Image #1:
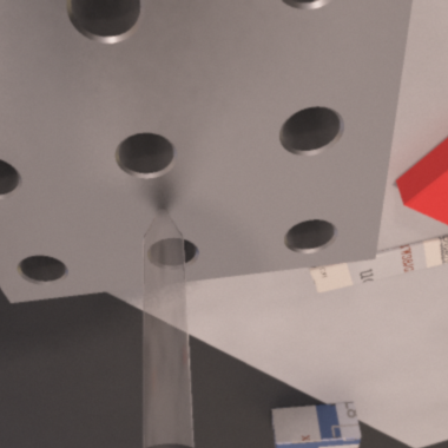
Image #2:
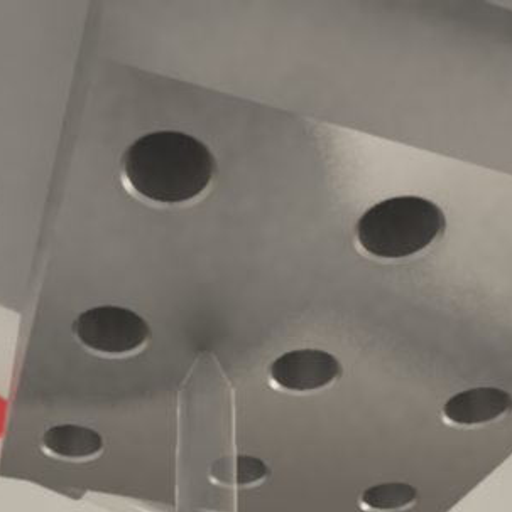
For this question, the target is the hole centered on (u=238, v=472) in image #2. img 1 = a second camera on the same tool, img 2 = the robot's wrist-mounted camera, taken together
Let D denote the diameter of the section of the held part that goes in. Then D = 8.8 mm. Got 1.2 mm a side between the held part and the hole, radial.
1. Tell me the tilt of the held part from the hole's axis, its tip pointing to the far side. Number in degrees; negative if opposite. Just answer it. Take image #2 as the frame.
0.0
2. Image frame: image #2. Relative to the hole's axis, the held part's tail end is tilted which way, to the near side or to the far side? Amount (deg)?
0.0 degrees
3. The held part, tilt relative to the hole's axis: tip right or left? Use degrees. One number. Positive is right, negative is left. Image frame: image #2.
0.0
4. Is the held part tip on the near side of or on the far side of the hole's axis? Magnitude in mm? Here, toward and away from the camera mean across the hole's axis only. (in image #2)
36.6 mm to the near side
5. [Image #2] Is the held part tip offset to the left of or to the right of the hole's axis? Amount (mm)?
5.5 mm left
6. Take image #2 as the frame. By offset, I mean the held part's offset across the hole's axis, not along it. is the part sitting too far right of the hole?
no
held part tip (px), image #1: [162, 212]
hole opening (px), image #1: [311, 132]
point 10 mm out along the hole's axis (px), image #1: [319, 168]
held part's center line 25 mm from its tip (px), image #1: [165, 305]
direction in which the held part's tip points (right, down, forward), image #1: [-0.02, -0.82, 0.58]
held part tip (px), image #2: [206, 354]
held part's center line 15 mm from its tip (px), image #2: [206, 430]
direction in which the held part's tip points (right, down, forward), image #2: [0.00, -0.84, 0.55]
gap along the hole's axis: 0.1 mm
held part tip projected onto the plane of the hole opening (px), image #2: [206, 353]
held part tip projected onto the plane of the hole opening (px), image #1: [162, 211]
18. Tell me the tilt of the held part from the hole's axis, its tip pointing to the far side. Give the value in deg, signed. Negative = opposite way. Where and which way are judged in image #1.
0.0
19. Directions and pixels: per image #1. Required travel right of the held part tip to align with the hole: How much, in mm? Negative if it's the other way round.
32.5
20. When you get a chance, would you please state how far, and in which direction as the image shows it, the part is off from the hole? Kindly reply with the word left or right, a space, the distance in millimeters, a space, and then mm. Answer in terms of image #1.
left 32.5 mm
